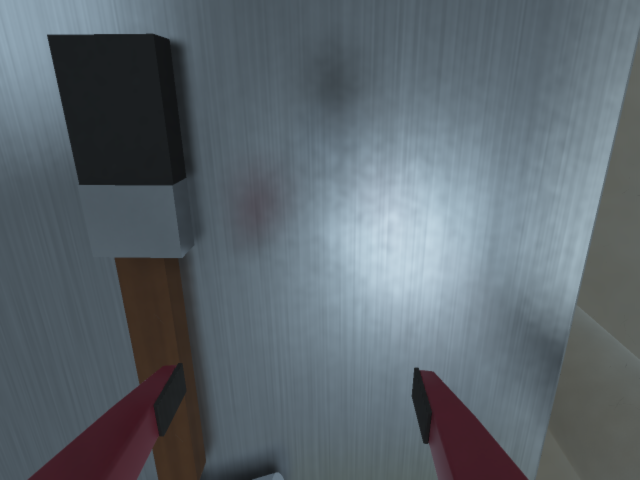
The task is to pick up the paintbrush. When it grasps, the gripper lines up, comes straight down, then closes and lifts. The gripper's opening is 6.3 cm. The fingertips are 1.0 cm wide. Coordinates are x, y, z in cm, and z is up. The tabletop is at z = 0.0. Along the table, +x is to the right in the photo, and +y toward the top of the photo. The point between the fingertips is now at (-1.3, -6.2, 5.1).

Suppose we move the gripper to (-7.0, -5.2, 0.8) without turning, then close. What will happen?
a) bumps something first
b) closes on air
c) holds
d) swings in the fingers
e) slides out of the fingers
c

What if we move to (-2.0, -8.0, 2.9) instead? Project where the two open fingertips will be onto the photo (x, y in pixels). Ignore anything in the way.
(193, 375) and (374, 379)

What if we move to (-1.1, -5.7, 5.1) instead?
(189, 362) and (420, 366)

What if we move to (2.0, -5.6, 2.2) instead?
(306, 309) and (495, 311)

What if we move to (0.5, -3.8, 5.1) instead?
(243, 300) and (493, 303)

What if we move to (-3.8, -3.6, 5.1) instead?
(75, 290) and (319, 293)

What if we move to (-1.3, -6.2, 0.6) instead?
(226, 299) and (391, 301)

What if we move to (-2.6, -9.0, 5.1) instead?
(153, 449) and (361, 455)
